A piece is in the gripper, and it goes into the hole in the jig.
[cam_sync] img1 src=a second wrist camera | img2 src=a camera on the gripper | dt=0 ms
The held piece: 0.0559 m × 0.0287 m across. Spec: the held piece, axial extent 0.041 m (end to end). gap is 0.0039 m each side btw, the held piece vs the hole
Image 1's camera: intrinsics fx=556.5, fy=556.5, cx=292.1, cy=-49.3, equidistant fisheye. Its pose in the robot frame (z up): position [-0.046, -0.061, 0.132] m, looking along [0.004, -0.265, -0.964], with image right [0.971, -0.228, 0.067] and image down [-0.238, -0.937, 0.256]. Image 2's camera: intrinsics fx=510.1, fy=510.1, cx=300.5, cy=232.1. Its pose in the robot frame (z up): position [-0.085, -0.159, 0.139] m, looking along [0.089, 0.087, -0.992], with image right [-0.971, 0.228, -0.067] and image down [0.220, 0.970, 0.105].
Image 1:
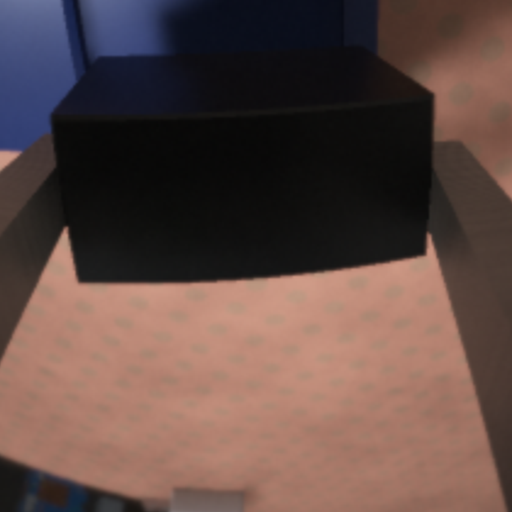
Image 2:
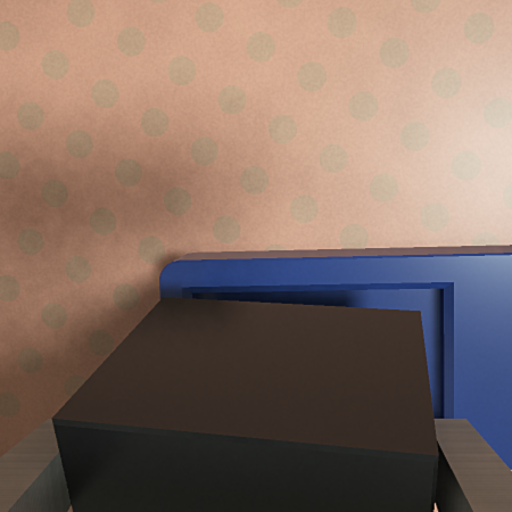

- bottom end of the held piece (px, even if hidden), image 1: (234, 116)
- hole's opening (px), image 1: (210, 61)
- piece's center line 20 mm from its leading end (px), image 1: (240, 150)
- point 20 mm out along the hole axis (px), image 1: (203, 104)
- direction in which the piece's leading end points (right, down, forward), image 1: [-0.16, -0.02, 0.99]
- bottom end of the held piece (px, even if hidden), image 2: (289, 359)
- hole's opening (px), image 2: (317, 363)
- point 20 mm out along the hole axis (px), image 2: (314, 396)
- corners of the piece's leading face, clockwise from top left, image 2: (166, 298), (417, 311), (411, 421), (179, 401)
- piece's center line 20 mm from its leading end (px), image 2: (269, 419)
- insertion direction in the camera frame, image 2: [0.07, -0.10, 0.99]
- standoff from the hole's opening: 14.6 mm
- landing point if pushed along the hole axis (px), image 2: (294, 339)
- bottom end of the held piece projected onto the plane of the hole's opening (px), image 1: (236, 84)
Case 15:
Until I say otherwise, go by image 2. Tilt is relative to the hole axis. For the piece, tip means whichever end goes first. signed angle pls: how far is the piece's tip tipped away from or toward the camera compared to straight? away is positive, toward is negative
-14.1°
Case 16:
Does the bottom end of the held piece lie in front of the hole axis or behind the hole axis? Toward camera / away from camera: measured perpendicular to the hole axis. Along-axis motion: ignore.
in front
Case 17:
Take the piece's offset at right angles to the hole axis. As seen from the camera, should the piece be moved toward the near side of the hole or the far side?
far
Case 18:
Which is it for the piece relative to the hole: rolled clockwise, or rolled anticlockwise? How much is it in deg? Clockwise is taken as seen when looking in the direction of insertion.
2.0 degrees clockwise
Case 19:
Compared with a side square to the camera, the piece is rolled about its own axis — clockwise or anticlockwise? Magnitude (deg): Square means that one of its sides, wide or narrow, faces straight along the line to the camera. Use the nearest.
17.0 degrees anticlockwise
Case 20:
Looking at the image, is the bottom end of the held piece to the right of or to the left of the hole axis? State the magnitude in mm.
6.8 mm left
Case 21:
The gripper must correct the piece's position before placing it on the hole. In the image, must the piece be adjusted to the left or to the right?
To the right
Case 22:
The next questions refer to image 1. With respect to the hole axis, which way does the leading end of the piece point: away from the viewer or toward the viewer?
away
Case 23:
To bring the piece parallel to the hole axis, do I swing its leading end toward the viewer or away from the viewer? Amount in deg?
14.0 degrees toward
